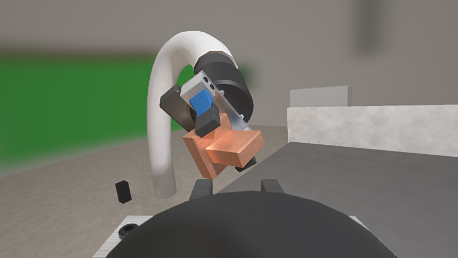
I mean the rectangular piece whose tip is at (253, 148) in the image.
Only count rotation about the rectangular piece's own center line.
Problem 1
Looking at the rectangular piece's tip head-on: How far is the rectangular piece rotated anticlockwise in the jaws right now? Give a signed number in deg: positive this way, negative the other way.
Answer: -22
